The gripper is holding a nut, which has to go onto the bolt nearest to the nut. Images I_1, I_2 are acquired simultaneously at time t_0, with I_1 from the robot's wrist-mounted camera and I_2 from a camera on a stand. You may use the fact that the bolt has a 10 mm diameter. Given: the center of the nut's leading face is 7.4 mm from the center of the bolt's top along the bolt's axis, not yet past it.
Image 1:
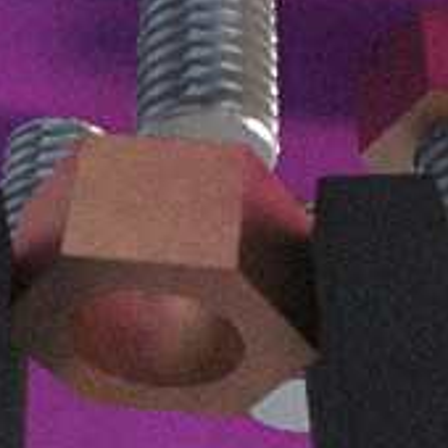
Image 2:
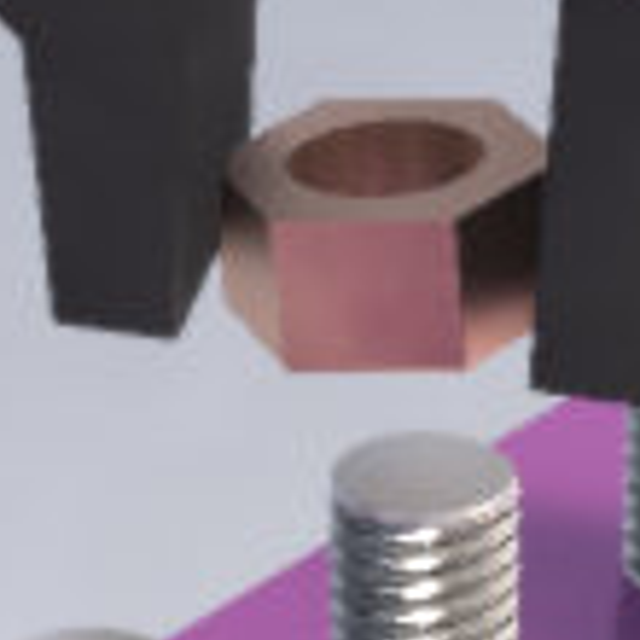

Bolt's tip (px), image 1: x=204, y=156
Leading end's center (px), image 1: x=171, y=216
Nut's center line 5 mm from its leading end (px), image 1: x=161, y=287
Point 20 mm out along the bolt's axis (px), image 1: x=198, y=446
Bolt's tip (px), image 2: x=423, y=472
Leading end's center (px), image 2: x=398, y=307
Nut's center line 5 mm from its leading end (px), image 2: x=390, y=219
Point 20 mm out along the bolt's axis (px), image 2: x=421, y=120
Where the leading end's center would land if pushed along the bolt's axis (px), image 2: x=399, y=433
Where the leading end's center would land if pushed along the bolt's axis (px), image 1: x=174, y=119
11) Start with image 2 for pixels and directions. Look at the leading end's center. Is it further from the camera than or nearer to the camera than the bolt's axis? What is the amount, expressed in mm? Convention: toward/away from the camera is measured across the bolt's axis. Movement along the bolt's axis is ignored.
Further, 4.2 mm
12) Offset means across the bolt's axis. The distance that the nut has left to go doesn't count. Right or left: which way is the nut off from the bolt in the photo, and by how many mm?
Left, 1.2 mm
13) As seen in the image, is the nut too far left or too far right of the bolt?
Too far left
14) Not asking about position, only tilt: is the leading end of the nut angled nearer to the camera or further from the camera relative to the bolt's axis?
Nearer
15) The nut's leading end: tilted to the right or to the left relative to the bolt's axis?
Right
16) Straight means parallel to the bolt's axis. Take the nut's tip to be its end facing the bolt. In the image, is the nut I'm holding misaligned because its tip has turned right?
Yes
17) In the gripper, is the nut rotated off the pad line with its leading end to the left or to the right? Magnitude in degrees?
Right, 8°
